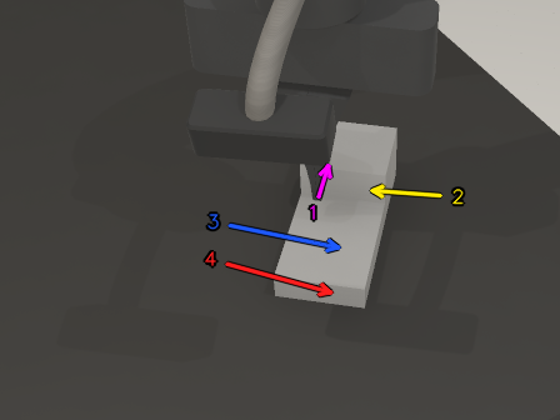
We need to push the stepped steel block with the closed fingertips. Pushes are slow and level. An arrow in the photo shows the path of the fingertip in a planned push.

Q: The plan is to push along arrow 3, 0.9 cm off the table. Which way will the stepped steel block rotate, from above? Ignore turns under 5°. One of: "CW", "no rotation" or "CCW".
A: CCW
